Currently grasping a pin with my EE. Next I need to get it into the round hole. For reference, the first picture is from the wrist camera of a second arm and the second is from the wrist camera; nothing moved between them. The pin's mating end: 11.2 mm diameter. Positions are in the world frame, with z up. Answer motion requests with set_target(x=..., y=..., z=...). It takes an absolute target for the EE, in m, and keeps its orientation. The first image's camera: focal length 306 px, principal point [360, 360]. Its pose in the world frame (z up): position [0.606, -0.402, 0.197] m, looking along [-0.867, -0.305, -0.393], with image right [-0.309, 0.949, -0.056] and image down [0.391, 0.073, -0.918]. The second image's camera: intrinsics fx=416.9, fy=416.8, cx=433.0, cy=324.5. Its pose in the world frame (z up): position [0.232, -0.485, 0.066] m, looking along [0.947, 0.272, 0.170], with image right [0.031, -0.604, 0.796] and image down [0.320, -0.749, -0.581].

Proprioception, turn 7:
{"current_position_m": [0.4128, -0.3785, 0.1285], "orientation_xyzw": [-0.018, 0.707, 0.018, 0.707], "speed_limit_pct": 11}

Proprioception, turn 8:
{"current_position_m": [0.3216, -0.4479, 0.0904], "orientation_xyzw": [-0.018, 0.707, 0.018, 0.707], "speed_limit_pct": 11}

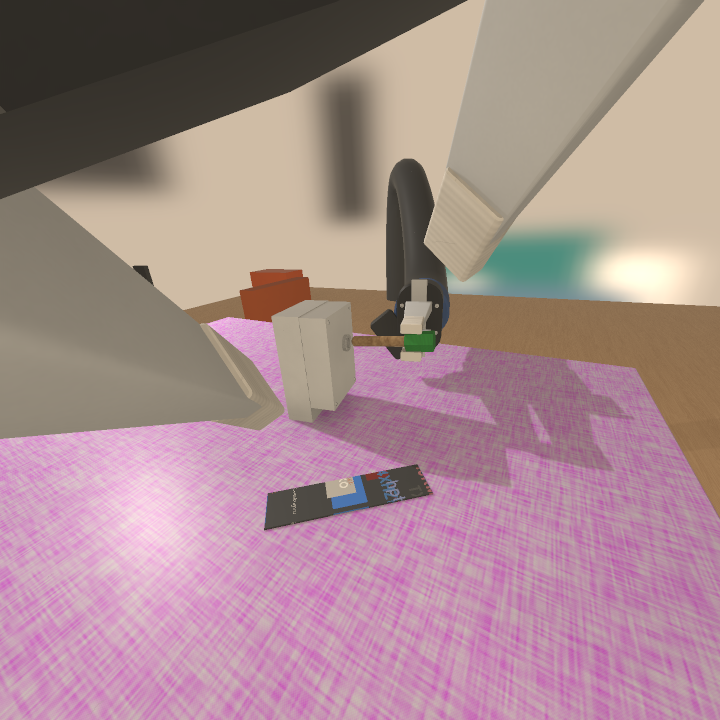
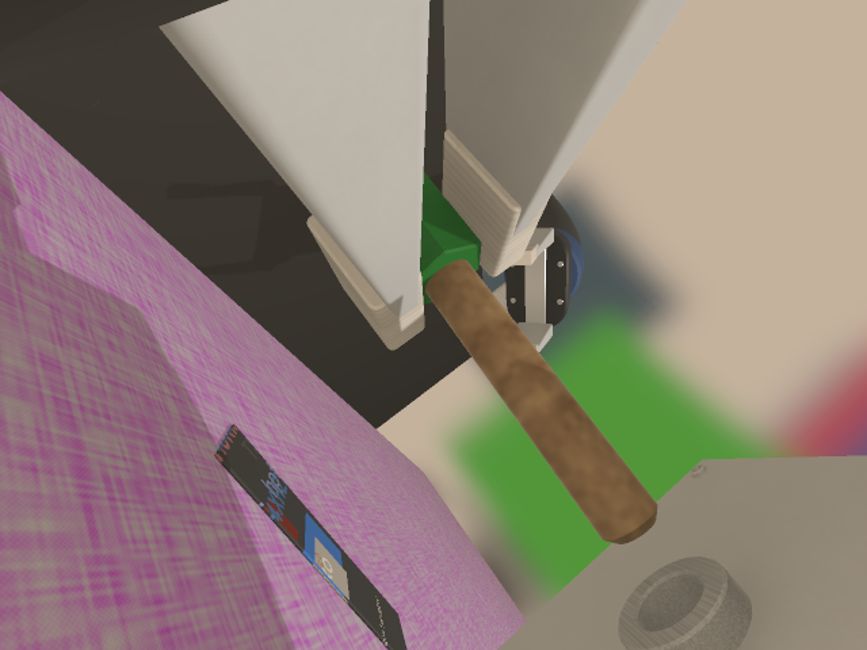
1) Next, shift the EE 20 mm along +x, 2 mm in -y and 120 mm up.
set_target(x=0.3416, y=-0.4499, z=0.2104)

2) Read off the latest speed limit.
11%

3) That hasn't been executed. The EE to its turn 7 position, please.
set_target(x=0.4128, y=-0.3785, z=0.1285)
